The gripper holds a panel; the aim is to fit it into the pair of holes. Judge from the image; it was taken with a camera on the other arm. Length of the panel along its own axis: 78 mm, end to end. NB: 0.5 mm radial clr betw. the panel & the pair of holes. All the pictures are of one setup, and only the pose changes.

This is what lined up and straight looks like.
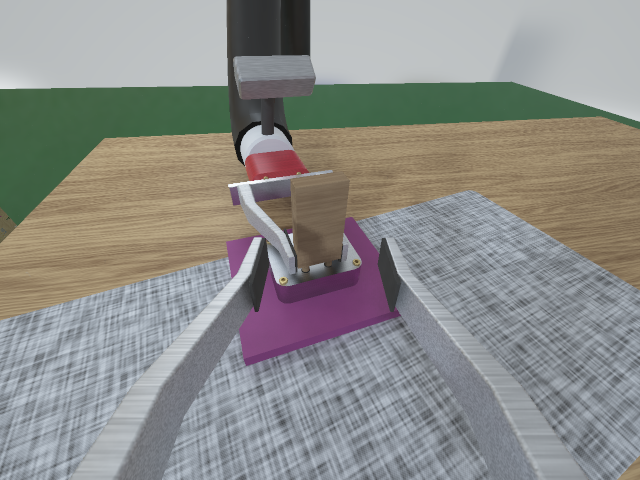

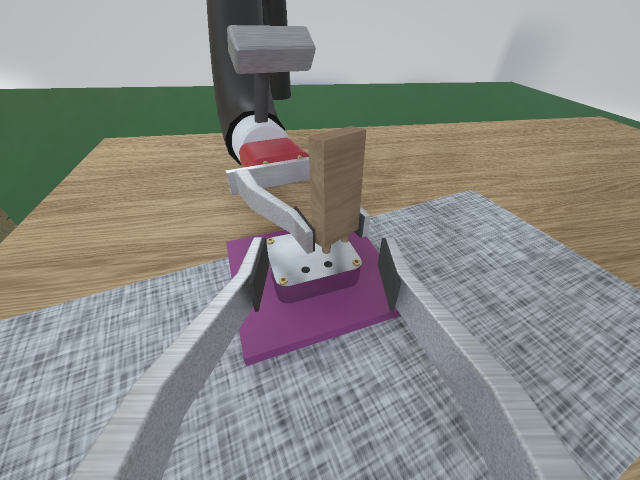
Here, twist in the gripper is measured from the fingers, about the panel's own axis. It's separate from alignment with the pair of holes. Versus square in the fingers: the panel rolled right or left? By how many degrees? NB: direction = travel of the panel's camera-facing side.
18° right
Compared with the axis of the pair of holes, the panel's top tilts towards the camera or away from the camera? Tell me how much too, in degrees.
7° away
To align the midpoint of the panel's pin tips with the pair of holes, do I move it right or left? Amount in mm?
13.2 mm left
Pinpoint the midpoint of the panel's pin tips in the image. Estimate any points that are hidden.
(335, 246)

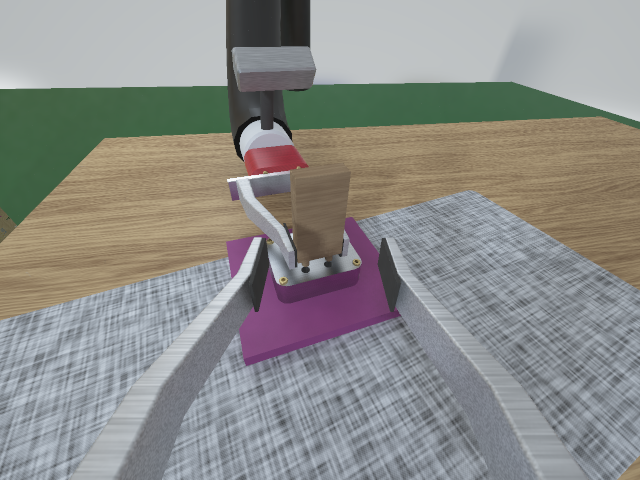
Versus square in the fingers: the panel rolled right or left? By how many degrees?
0°
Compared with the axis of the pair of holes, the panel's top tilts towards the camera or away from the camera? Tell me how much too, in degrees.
0°
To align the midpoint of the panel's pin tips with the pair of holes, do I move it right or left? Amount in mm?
0.0 mm
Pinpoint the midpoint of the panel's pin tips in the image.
(317, 261)

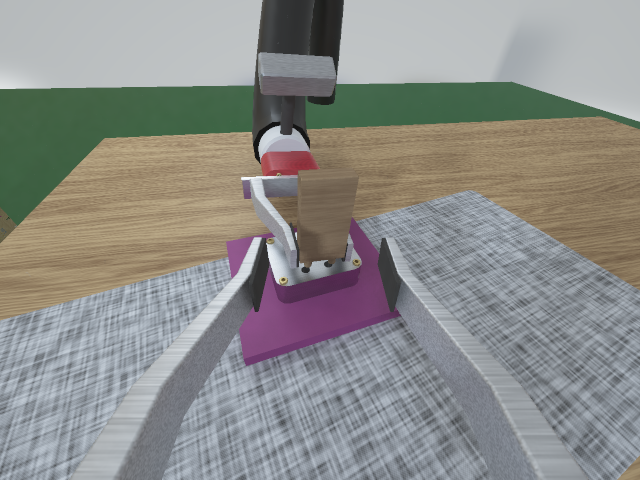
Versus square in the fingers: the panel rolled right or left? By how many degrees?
0°
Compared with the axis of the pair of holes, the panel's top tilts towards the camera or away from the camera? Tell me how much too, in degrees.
1° towards
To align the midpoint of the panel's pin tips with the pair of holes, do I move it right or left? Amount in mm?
2.0 mm left
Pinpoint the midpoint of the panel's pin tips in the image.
(319, 263)

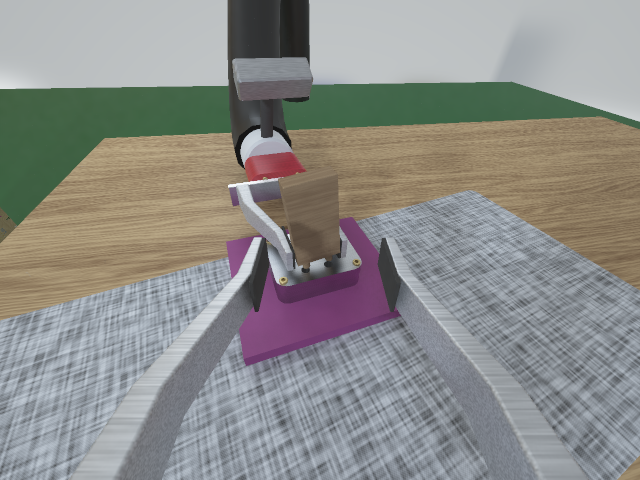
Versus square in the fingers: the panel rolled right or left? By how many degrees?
1° right
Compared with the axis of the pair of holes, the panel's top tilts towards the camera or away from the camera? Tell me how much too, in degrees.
2° towards
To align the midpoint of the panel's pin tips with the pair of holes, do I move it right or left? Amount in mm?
0.5 mm left
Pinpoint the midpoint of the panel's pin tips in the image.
(317, 262)

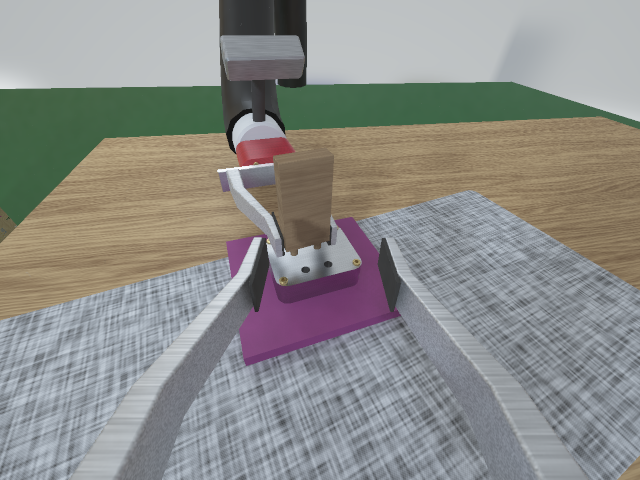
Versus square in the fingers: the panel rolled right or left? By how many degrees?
3° right
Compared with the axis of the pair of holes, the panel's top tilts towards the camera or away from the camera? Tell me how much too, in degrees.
0°
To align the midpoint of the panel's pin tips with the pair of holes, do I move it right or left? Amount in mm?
9.0 mm right
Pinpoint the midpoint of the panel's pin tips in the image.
(305, 250)

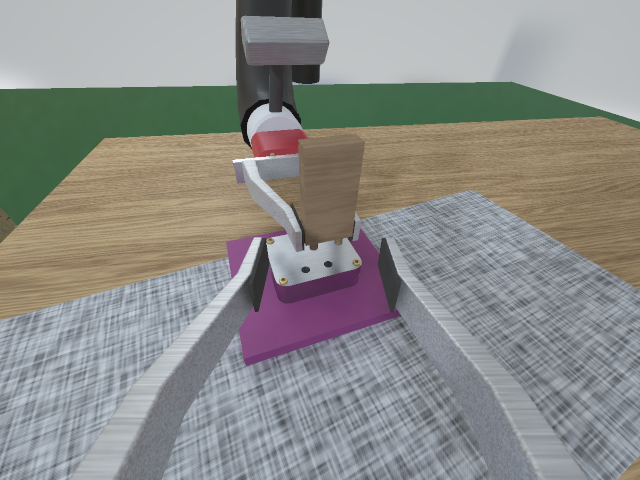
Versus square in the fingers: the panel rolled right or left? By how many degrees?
0°
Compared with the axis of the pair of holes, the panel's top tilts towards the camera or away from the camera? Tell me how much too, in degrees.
0°
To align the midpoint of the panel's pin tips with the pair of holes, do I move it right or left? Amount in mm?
6.1 mm left
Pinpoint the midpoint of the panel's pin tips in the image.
(326, 245)

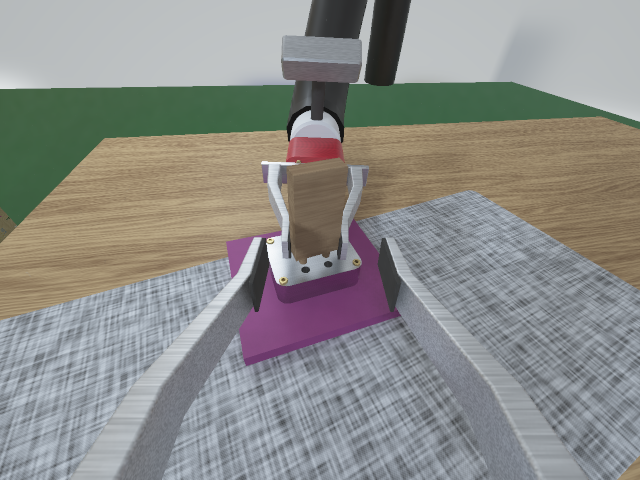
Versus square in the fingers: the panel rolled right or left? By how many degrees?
23° right
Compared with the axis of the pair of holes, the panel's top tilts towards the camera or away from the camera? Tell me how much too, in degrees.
1° towards
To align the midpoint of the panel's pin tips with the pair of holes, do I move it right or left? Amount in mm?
2.1 mm right
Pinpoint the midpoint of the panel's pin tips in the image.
(314, 258)
